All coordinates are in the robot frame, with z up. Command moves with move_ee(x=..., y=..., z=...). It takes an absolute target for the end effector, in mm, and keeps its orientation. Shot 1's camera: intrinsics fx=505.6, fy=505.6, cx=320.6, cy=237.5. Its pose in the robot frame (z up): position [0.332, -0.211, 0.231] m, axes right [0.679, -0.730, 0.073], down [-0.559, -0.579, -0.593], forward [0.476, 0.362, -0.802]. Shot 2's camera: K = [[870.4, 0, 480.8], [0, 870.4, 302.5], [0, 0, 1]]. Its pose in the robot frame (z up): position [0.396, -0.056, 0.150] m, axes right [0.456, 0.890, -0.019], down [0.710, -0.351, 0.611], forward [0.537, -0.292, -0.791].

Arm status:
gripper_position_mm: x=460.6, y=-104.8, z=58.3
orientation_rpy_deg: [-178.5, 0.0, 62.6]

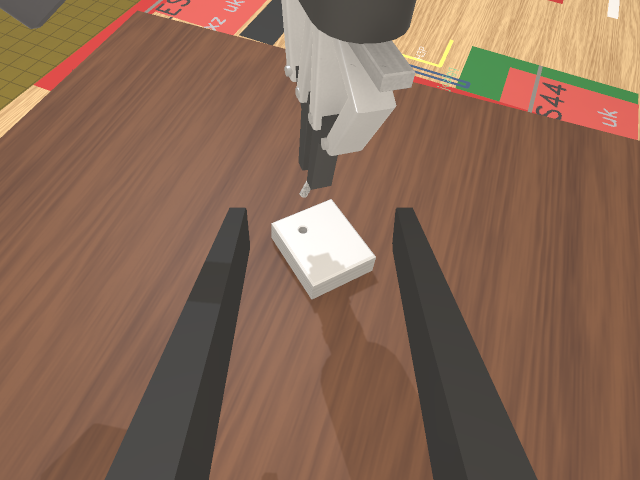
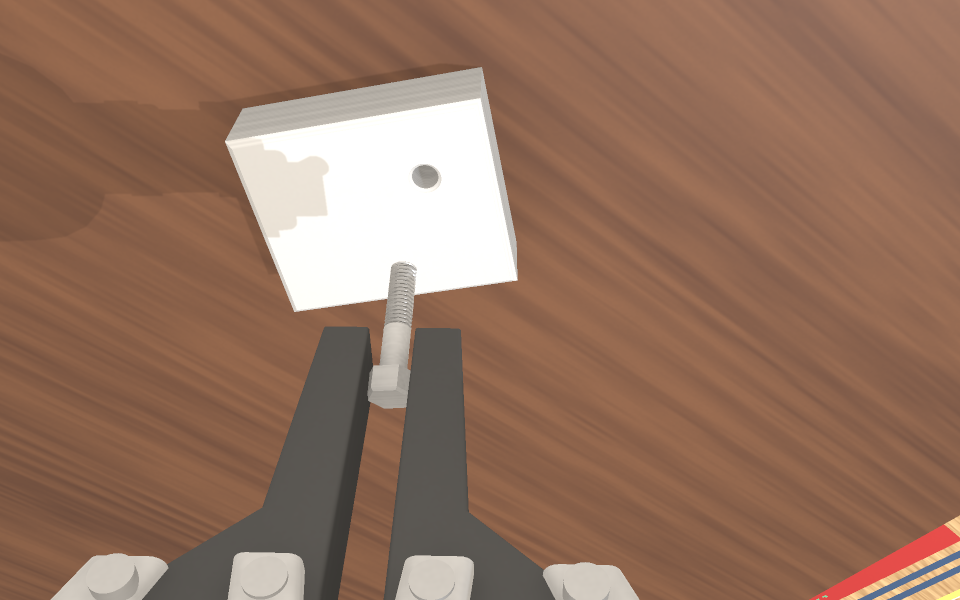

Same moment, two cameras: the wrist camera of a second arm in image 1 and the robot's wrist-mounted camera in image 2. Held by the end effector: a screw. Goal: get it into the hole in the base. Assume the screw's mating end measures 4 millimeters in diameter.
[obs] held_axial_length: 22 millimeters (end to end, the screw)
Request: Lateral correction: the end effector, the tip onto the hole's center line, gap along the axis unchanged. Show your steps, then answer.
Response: Now at x=460.6, y=-104.8, z=58.3
Move by x=1.9, y=0.1, z=0.0
x: 460.6 + 1.9 = 462.5
y: -104.8 + 0.1 = -104.7
z: 58.3 + 0.0 = 58.3
So: move_ee(x=462.5, y=-104.7, z=58.3)
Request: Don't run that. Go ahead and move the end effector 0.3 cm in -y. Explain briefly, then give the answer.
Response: Now at x=460.6, y=-104.8, z=58.3
Move by x=0.0, y=-3.0, z=0.0
x: 460.6 + 0.0 = 460.6
y: -104.8 - 3.0 = -107.8
z: 58.3 + 0.0 = 58.3
So: move_ee(x=460.6, y=-107.8, z=58.3)
